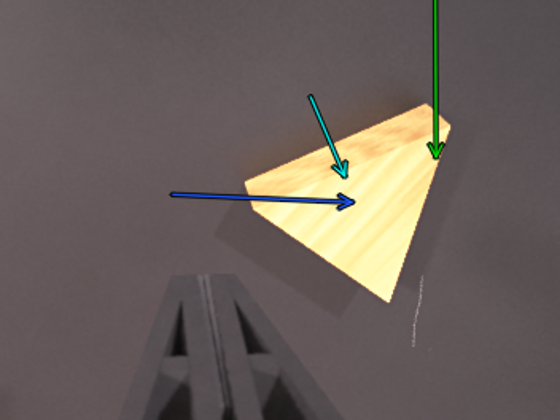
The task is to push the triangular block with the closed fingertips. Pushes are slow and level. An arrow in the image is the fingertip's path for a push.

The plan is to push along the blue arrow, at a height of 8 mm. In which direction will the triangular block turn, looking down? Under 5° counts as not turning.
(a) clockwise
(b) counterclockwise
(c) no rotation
c
